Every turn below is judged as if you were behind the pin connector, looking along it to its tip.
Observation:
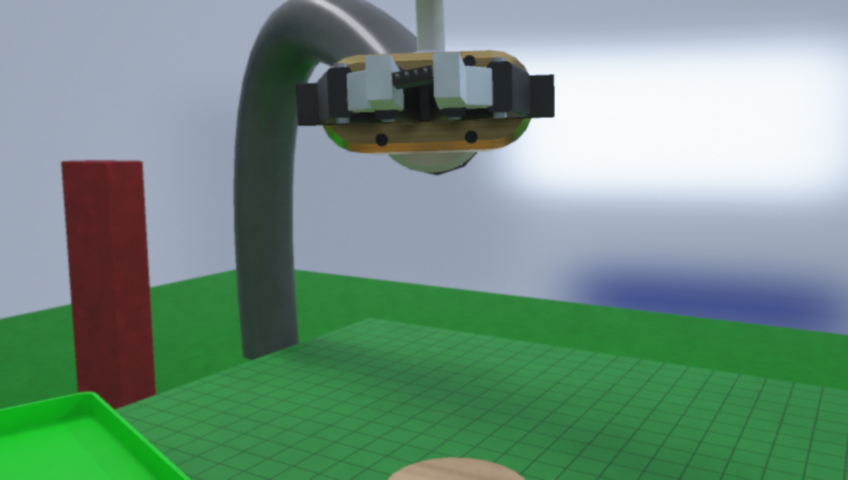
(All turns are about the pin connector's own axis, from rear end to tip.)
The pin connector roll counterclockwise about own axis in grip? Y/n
No
